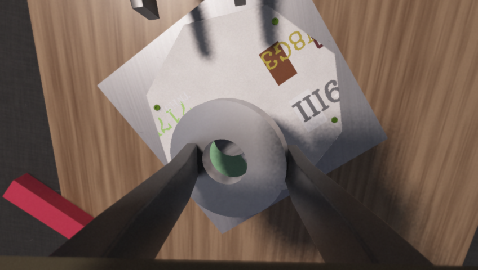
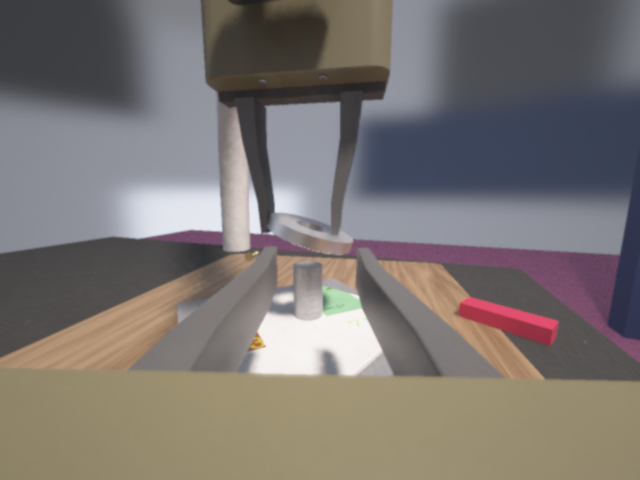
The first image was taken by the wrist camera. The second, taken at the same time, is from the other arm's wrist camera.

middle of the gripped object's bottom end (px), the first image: (230, 156)
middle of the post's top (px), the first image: (232, 138)
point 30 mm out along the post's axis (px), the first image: (229, 160)
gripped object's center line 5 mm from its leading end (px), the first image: (226, 159)
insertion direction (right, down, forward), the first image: [0.01, -0.30, 0.95]
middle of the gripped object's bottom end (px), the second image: (308, 237)
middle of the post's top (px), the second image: (307, 264)
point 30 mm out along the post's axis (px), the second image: (307, 220)
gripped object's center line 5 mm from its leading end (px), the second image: (311, 230)
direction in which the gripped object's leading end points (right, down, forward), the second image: [-0.30, 0.93, 0.22]
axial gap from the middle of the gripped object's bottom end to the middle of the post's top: 18.0 mm
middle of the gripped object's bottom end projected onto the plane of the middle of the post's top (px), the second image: (308, 263)
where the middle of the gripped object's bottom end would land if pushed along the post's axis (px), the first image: (231, 143)

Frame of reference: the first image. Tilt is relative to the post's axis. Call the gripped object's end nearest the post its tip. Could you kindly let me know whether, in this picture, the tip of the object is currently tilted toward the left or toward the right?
The tip is tilted toward the right.

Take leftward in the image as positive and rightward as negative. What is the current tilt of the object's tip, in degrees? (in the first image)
-18°

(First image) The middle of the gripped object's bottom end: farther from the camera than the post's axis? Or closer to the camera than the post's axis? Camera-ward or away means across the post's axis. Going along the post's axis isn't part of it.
farther

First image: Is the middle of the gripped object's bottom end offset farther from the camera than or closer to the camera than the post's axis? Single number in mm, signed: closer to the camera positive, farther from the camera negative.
-2.9

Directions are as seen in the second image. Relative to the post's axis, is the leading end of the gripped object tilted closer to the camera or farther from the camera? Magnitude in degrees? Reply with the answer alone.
4 degrees farther

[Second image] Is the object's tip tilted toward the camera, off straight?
No.
